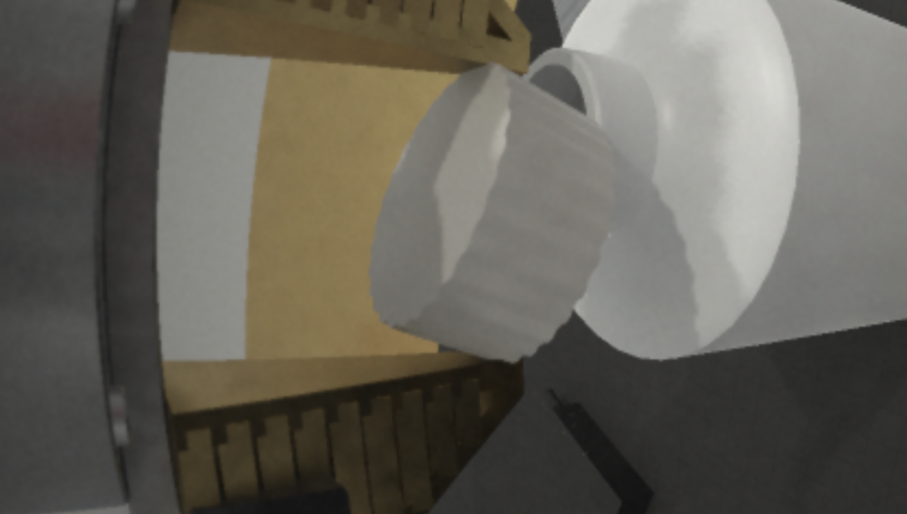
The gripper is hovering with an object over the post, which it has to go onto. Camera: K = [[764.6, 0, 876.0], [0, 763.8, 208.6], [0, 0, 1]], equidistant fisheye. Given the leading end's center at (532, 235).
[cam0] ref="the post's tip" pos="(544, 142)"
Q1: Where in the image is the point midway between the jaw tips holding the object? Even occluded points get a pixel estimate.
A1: (510, 214)

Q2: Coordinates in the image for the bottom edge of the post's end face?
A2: (539, 234)

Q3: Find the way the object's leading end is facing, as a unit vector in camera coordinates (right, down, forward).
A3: [0.52, 0.36, 0.77]

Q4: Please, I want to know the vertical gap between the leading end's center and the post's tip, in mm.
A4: 5.9 mm

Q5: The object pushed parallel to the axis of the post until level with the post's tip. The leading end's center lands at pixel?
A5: (569, 235)

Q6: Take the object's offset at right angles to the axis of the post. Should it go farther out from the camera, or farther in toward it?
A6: Farther out from the camera, 8.0 mm.

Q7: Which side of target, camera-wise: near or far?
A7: Near.

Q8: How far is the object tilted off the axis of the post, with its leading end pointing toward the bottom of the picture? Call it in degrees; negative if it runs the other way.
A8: +20

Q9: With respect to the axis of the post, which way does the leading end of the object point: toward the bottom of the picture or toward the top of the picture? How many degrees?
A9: Down, 20°

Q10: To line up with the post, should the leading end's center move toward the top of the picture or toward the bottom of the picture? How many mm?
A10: Up, 12.6 mm

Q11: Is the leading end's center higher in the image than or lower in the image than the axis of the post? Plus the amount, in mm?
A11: Lower, 12.6 mm
